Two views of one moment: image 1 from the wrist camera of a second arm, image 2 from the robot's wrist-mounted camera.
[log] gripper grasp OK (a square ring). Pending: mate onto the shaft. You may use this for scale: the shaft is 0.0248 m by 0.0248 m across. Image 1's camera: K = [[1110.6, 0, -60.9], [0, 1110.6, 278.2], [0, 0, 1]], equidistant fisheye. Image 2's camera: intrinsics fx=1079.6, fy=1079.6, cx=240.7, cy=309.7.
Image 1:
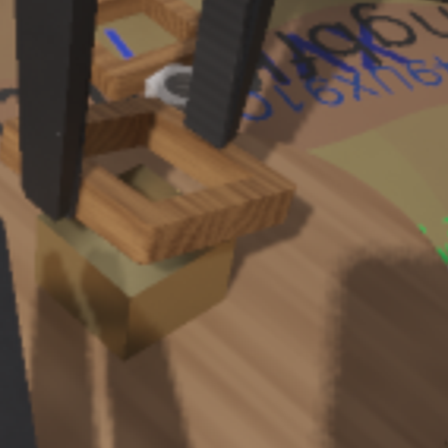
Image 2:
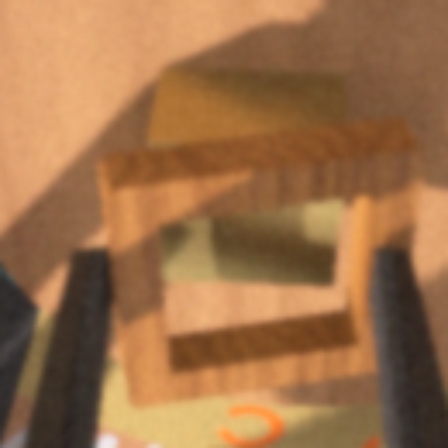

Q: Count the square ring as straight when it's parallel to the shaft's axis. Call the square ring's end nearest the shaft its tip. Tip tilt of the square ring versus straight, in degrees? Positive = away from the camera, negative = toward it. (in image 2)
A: +3.9°
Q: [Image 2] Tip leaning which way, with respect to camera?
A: Away from the camera.
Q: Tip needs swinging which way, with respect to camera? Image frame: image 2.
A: Toward the camera.
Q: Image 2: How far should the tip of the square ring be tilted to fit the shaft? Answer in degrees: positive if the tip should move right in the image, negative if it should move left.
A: +14.7°
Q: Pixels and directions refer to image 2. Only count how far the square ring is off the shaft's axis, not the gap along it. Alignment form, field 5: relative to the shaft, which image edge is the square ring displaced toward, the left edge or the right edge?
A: Right edge
